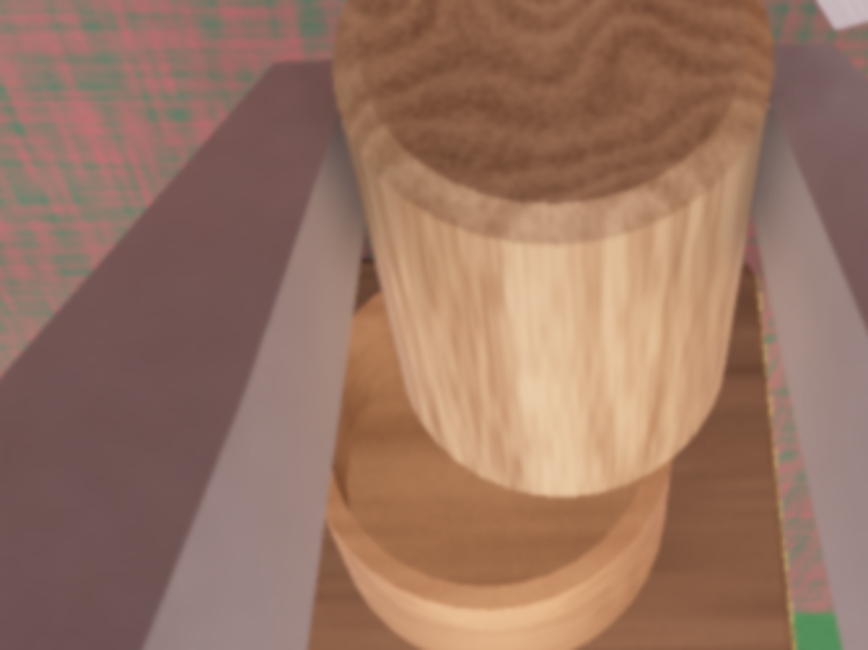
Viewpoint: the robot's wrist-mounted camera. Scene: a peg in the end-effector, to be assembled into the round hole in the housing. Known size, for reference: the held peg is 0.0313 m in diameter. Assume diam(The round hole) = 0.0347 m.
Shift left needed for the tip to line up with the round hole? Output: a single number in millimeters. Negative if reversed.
+8.1

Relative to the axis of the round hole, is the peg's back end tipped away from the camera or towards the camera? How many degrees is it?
away, 2°

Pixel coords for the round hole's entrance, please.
(488, 422)

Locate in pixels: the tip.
(562, 345)

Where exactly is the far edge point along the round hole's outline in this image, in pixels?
(477, 275)

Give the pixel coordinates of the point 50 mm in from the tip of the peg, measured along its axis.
(552, 63)

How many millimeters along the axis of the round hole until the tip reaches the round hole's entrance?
19.7 mm

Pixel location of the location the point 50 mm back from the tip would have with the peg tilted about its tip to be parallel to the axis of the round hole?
(552, 79)

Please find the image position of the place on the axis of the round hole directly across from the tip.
(478, 352)

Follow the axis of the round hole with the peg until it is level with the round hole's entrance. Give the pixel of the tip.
(564, 416)
